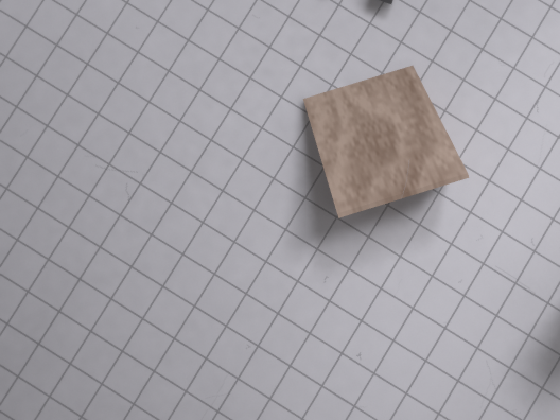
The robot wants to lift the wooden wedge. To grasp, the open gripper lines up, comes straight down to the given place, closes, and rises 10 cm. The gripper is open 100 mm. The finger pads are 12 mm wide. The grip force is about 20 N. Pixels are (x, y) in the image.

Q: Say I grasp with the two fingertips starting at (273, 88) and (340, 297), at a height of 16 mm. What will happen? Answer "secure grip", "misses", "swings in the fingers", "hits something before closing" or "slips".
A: misses
